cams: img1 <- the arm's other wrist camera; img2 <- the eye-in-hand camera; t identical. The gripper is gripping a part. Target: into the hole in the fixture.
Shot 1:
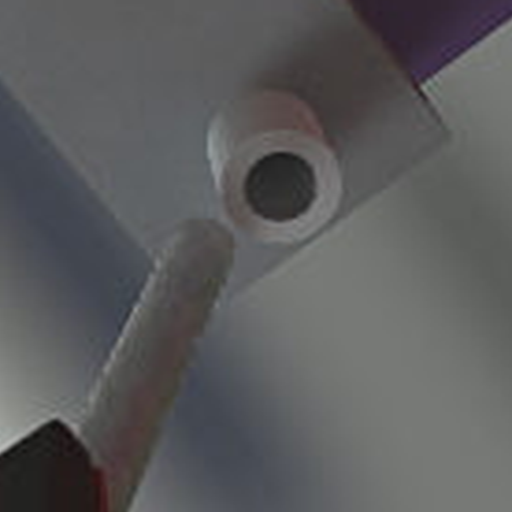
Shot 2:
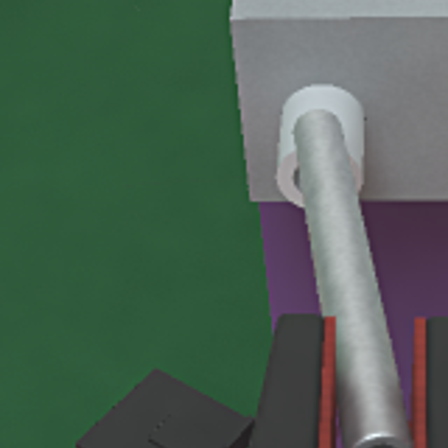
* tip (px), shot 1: [203, 247]
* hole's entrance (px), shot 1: [280, 187]
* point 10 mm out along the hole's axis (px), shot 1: [294, 223]
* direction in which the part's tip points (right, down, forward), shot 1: [0.28, -0.29, 0.92]
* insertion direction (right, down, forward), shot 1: [0.01, -0.26, 0.97]
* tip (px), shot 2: [317, 132]
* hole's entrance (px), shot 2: [319, 178]
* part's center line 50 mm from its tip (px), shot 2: [356, 332]
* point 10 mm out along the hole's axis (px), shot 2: [316, 227]
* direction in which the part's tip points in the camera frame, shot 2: [-0.11, -0.53, 0.84]
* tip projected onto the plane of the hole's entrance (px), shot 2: [318, 124]
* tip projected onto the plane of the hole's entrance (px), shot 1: [201, 241]

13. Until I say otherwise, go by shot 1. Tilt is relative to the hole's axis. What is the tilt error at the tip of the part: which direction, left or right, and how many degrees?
Right, 16°

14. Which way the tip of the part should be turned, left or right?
It should be turned to the left.

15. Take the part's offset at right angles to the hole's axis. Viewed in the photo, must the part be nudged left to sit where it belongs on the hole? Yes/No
No

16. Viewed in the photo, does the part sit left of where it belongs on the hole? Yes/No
Yes

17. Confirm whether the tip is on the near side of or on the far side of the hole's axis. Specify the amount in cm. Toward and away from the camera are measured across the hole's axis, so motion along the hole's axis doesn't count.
far side, 0.31 cm

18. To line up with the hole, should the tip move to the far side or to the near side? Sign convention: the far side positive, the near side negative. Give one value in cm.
-0.31

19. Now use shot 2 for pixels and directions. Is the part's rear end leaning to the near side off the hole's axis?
yes

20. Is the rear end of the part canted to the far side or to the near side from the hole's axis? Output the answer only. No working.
near side
